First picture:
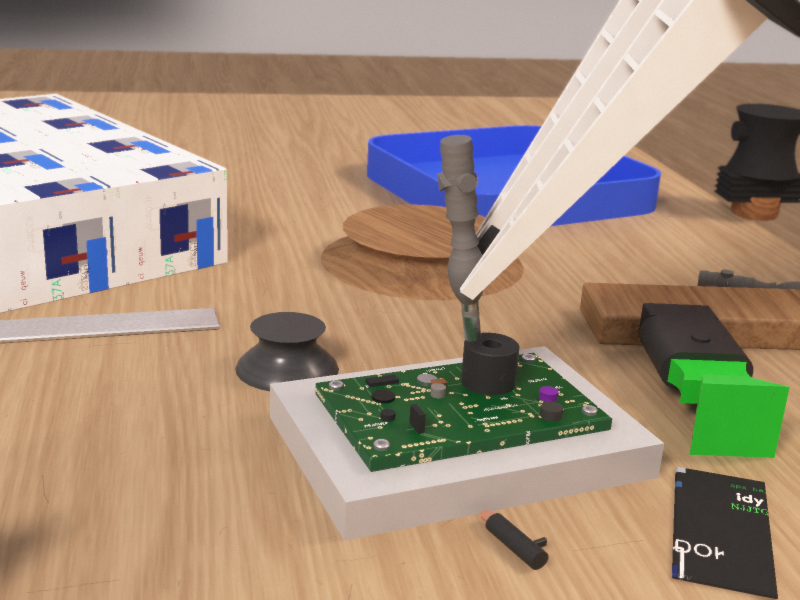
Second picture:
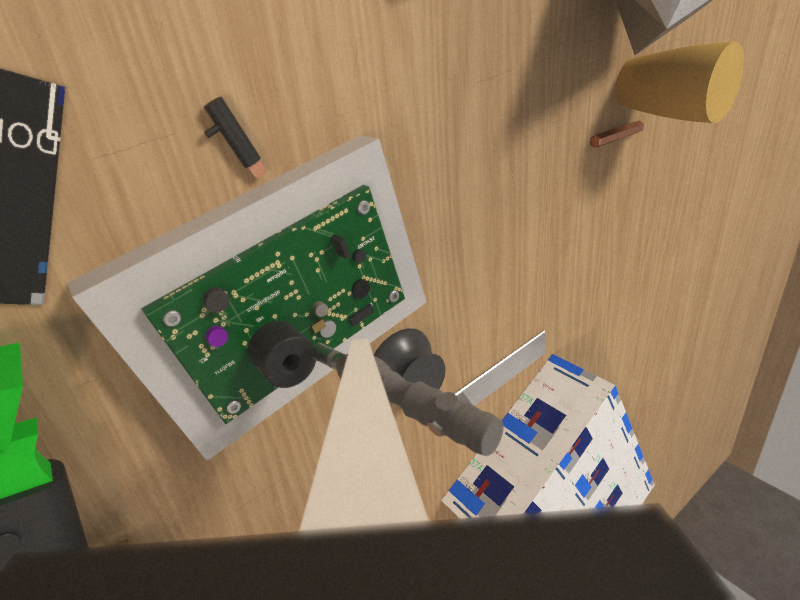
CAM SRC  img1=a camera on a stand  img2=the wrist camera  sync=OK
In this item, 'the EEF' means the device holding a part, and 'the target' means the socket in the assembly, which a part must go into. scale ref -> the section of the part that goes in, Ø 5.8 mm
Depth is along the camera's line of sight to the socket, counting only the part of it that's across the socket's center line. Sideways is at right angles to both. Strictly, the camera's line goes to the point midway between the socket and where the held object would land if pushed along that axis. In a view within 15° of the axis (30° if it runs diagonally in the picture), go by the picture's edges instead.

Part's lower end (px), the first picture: [472, 337]
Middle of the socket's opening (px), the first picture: [491, 343]
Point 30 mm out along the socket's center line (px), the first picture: [499, 261]
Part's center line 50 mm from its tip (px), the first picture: [460, 198]
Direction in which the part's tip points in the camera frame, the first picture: [0.11, 0.89, 0.44]
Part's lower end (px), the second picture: [316, 350]
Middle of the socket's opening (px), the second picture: [292, 363]
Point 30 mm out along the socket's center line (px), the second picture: [337, 407]
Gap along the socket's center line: 4.0 mm
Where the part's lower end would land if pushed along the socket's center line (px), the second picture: [311, 345]
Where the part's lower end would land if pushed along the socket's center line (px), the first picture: [471, 348]
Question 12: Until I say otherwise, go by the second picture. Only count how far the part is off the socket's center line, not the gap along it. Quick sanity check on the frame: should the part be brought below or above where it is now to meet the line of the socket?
Below
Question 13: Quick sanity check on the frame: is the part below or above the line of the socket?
Above
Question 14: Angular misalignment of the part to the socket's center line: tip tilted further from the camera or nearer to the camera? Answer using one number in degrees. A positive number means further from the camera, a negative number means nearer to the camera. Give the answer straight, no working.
-2
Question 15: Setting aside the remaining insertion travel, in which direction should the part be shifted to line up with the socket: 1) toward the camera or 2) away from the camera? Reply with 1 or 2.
1
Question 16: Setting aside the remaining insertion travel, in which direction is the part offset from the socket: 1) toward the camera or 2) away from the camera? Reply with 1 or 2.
2
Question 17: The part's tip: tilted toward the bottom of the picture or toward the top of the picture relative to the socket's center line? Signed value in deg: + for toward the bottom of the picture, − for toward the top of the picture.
10
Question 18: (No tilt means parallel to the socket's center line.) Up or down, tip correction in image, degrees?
Up 10°
